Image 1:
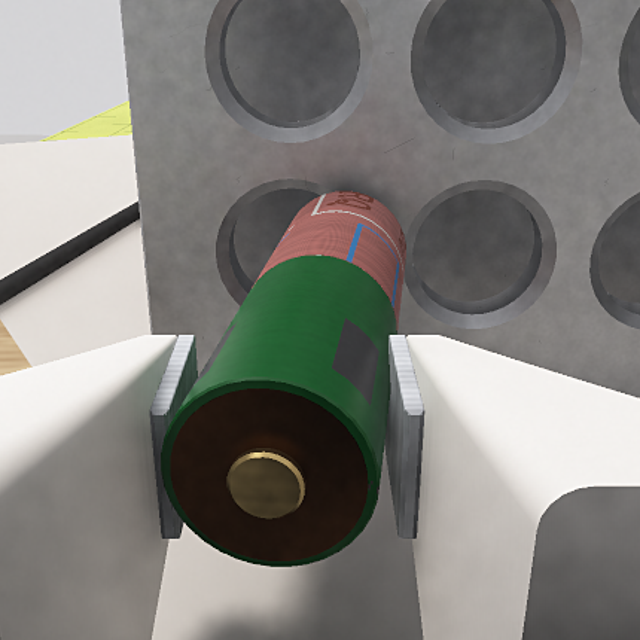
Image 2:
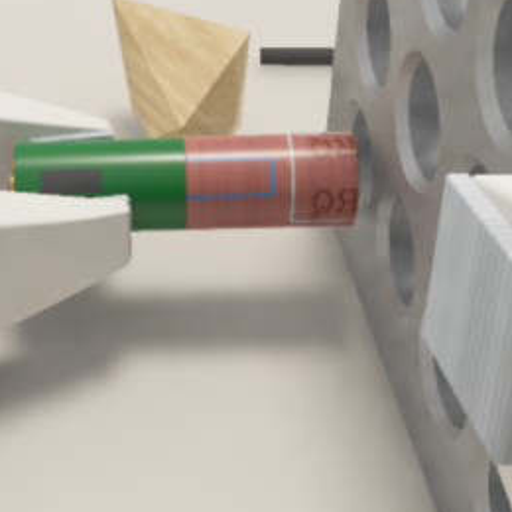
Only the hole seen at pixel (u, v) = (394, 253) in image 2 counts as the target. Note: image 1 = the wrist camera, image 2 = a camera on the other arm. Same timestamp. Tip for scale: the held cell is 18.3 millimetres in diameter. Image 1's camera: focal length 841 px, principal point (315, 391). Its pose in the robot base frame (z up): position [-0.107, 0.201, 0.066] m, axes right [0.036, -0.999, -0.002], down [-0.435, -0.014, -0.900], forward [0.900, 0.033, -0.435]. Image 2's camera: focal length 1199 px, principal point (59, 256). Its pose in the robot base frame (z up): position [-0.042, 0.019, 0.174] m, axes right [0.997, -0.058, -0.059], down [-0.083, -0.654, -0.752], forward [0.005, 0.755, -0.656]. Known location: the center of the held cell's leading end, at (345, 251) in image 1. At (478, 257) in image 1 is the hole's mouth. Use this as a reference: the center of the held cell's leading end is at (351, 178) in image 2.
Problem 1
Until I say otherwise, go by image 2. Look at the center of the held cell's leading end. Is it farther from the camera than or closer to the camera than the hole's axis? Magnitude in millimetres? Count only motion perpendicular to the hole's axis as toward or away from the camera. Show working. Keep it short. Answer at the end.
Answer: Image 2: leading end at (351, 178), hole at (394, 253)
Image 1: leading end at (345, 251), hole at (478, 257)
Let g be the gap along the axis, d the offset away from image 2's camera, and s the offset downward in image 2
s ≈ -14.5 mm
In image 2 it looks 6.7 mm out along the axis: 0.96 g + 0.27 d + 0.01 s = 6.7
In image 1 it looks -17.2 mm across the axis (right is positive): -0.98 d + 0.21 s = -17.2
Solving: g = 3.1 mm, d = 14.4 mm
Answer: Farther, 14.4 mm
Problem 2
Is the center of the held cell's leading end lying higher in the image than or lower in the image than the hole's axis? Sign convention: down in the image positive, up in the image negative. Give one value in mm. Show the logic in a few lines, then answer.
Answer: Leading end at (351, 178), hole at (394, 253)
Gap along the axis ≈ 3.0 mm
Pushed straight in, it lands at (367, 177)
Its miss has a component of 77.6 px up in the image
Scale that way ≈ 5.34 px/mm
Offset = 77.6 / 5.34 = 14.5 mm
Answer: -14.5
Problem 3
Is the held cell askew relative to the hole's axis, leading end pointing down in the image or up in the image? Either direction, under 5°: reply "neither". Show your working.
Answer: Leading end at (351, 178)
50 mm back along its center line: (93, 186)
If it were straight, that would be at (94, 200)
The difference has a component of 14.5 px up in the image
At about 5.14 px/mm, that's 14.5 / 5.14 = 2.8 mm
Its back end leans asin(2.8 / 50) = 3° that way, so its leading end points down in the image
Answer: neither
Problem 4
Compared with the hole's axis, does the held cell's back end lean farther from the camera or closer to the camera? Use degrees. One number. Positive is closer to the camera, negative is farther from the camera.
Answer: -4
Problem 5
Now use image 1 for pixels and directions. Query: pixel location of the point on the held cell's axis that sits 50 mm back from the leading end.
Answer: (295, 398)
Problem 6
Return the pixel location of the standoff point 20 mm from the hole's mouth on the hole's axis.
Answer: (499, 301)
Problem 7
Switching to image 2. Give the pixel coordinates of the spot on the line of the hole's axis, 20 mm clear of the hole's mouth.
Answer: (284, 262)
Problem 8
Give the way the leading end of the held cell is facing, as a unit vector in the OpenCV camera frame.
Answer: [1.00, -0.03, -0.07]
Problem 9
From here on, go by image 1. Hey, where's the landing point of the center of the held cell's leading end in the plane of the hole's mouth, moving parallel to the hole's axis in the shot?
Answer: (345, 245)
